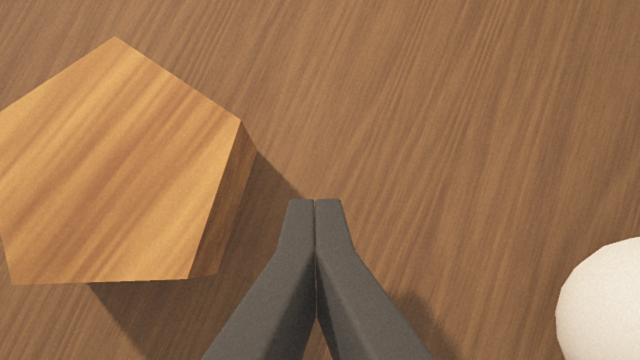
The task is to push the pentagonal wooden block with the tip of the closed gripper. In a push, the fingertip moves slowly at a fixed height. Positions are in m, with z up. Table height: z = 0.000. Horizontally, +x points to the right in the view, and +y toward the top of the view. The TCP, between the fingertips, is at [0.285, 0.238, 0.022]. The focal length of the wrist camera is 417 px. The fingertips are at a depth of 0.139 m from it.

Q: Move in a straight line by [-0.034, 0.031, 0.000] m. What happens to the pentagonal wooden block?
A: It slides, and turns counterclockwise by about 15° (seen from above).

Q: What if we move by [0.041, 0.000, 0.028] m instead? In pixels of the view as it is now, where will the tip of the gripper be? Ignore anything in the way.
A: [468, 224]

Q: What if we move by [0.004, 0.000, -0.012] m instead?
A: [327, 233]

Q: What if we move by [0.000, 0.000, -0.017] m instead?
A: [315, 233]
